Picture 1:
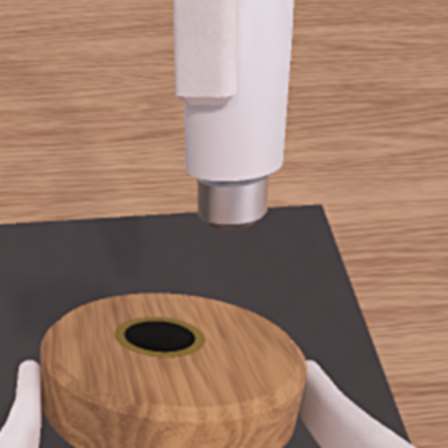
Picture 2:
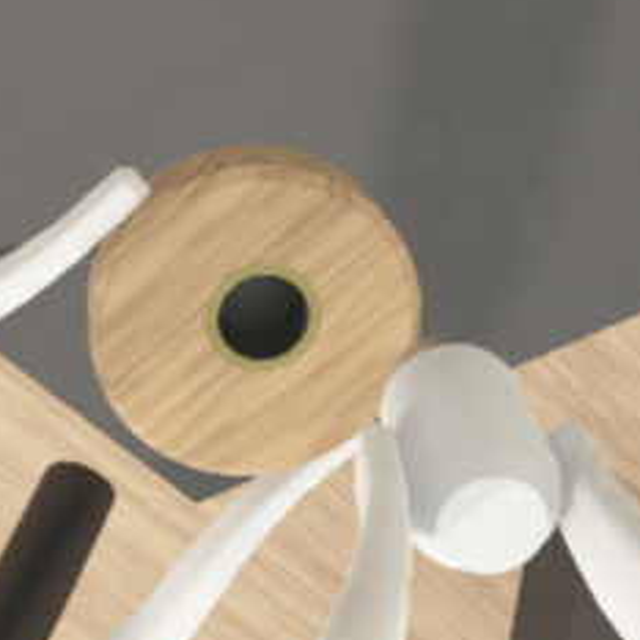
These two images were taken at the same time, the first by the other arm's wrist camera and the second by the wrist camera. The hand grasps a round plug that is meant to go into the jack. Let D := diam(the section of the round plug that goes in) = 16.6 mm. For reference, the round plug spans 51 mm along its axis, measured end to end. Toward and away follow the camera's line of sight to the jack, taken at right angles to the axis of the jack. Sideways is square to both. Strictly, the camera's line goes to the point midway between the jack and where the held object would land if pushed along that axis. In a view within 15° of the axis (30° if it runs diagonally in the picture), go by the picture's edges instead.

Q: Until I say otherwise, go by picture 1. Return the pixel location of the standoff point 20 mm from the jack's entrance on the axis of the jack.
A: (167, 256)
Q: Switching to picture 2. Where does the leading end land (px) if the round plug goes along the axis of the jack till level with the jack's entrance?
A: (404, 323)
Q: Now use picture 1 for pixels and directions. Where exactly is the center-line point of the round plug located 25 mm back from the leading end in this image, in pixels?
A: (234, 116)
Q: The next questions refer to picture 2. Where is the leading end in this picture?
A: (438, 375)
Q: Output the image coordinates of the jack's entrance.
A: (263, 318)
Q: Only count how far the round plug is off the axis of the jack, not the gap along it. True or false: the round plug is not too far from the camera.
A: False
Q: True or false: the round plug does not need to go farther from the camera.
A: True
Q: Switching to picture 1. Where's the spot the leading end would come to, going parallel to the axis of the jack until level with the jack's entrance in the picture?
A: (219, 303)
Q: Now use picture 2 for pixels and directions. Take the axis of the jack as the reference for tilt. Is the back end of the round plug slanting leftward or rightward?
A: It slants leftward.
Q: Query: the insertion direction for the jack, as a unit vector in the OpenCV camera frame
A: [-0.17, -0.50, 0.85]
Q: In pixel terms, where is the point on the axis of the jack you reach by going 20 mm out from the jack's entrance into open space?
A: (281, 364)
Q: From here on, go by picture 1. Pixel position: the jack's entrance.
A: (159, 335)
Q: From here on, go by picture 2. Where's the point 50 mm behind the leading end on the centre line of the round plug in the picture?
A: (490, 523)
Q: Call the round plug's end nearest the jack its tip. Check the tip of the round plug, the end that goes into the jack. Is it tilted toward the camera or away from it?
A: Away from it
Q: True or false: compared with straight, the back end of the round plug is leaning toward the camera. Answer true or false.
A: true
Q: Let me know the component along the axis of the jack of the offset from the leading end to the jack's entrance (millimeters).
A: 22.6 mm
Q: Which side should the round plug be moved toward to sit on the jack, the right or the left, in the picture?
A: left
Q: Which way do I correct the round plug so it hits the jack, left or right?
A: left
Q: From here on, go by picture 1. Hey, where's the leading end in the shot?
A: (231, 220)
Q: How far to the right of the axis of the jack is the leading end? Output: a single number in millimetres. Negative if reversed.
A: +13.9
